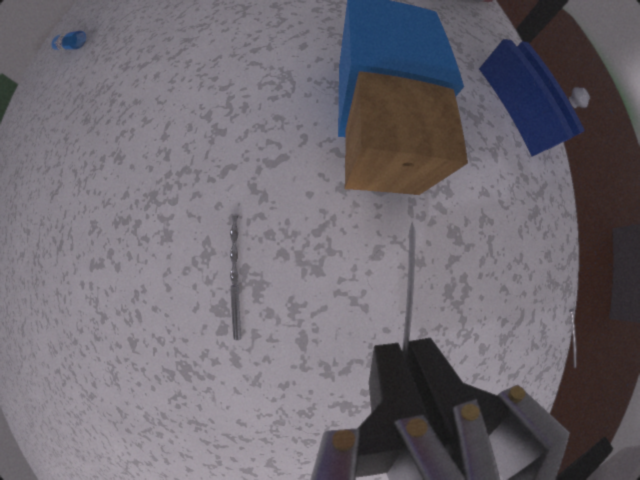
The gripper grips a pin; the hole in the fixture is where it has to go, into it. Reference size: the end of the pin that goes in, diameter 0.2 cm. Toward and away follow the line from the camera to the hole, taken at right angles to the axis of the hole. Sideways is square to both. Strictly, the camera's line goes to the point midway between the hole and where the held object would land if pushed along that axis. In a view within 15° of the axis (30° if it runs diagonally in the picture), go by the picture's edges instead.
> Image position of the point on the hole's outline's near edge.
[407, 163]
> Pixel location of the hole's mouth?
[407, 165]
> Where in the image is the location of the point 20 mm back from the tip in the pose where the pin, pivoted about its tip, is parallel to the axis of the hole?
[410, 288]
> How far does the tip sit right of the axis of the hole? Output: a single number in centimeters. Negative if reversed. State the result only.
+0.07
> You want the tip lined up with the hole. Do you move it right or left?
left
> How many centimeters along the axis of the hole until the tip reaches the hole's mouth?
1.82 cm
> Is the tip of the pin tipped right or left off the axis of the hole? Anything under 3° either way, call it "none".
none
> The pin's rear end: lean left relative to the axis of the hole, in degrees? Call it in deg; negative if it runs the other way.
0
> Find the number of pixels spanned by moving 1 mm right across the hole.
3.1
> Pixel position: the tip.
[412, 221]
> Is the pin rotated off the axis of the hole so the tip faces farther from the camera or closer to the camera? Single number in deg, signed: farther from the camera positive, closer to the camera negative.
0
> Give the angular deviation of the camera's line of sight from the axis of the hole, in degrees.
68
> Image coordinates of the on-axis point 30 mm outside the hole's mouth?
[409, 260]
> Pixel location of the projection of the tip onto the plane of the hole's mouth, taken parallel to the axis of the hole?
[410, 165]
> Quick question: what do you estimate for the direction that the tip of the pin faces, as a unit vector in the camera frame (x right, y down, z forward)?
[0.04, -1.00, 0.08]
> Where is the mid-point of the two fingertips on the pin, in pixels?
[399, 362]
